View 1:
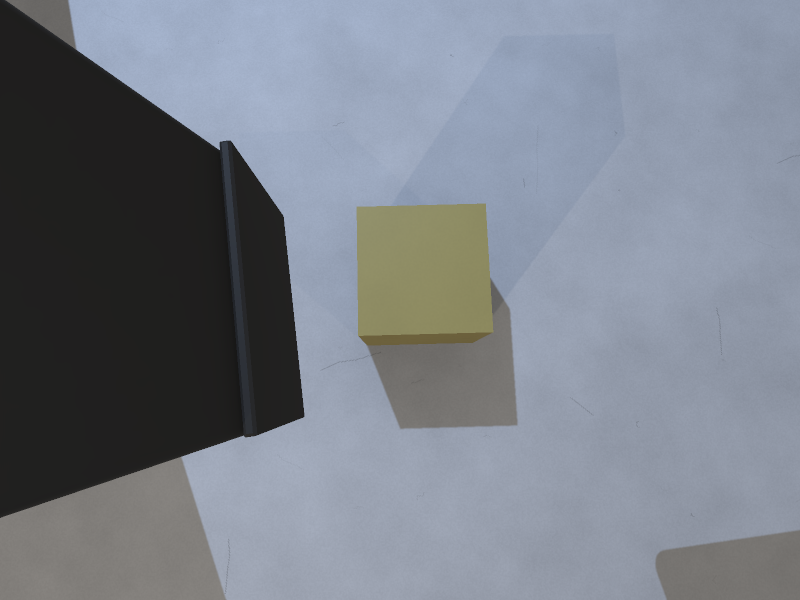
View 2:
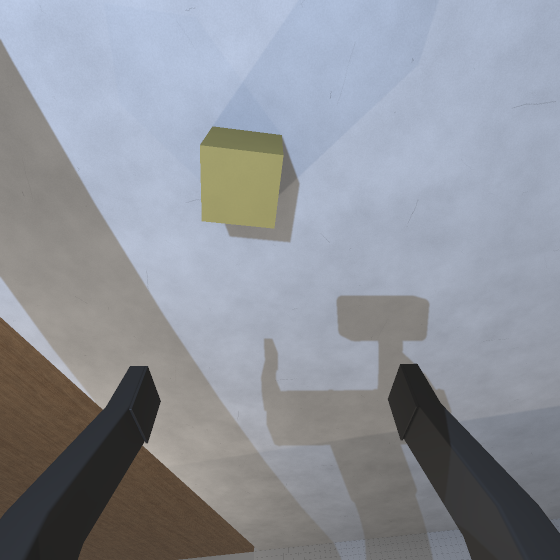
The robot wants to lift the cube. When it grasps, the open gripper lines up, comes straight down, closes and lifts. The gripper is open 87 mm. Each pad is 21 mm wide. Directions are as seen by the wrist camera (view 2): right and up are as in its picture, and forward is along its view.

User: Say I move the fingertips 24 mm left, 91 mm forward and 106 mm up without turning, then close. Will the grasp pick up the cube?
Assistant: Yes
